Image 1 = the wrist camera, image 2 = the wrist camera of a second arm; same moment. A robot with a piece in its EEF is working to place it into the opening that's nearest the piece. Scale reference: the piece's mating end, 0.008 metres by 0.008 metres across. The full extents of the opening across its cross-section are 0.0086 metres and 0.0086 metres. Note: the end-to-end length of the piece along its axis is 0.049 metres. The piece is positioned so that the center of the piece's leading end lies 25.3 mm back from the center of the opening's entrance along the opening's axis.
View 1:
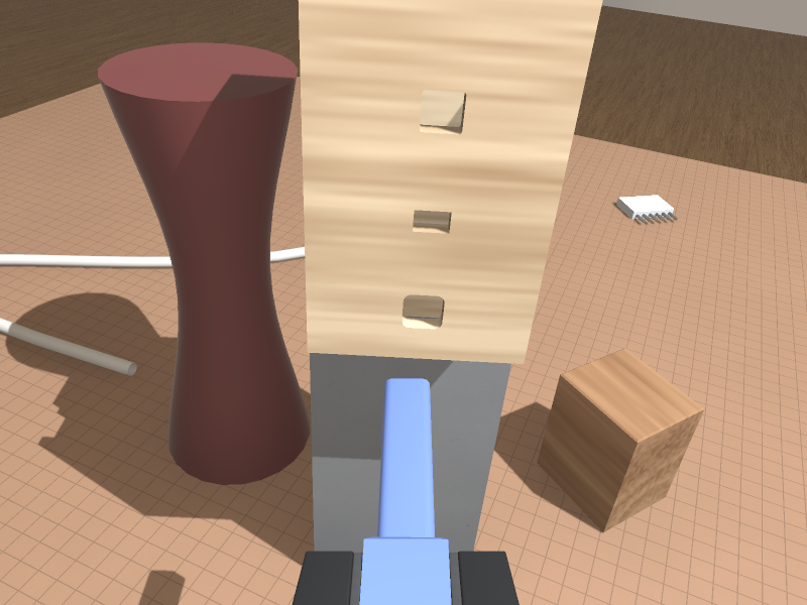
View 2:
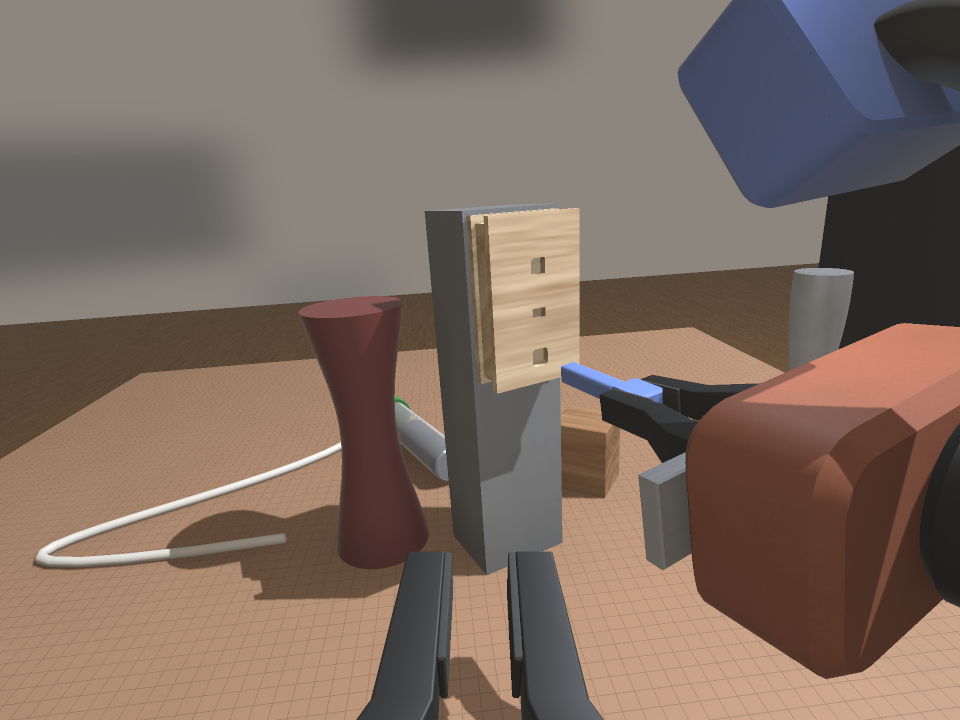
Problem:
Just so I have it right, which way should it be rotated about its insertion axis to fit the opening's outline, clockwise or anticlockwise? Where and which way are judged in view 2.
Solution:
Clockwise
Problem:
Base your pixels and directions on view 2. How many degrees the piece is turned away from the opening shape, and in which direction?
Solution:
4° counterclockwise
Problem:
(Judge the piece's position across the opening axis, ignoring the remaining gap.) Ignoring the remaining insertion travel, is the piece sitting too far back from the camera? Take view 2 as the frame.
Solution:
No.
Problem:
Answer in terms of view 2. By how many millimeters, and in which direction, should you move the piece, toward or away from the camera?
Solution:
2.9 mm away from the camera
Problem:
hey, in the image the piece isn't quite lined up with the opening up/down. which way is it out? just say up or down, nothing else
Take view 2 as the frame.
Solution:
down
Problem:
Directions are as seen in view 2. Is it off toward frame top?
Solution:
No
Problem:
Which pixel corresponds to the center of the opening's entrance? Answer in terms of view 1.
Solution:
(423, 312)
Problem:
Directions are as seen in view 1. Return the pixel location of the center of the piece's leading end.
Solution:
(407, 393)
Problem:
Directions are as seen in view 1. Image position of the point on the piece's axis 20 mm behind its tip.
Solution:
(406, 481)
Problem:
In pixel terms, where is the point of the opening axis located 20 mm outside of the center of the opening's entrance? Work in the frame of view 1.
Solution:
(424, 375)
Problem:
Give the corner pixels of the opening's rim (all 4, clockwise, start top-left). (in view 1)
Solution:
(403, 294), (445, 296), (441, 329), (401, 327)
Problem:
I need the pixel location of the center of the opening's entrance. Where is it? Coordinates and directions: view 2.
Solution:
(540, 357)
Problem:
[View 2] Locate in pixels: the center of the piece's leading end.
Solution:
(567, 372)
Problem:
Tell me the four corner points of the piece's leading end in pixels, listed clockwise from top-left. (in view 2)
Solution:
(560, 366), (573, 362), (574, 377), (561, 381)
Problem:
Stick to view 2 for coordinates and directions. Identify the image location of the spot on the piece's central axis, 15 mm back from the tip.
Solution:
(590, 381)
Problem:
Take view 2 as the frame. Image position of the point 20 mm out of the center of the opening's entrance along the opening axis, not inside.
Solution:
(566, 367)
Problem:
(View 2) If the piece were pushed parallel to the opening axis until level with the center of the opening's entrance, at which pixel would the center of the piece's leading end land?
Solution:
(534, 358)
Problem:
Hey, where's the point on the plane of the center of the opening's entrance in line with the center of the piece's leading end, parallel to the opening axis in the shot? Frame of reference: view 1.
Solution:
(407, 310)
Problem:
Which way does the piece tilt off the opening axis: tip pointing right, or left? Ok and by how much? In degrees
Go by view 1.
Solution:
0 deg
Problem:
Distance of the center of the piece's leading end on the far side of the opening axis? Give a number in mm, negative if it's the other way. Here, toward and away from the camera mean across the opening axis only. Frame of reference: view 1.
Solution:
-0.4
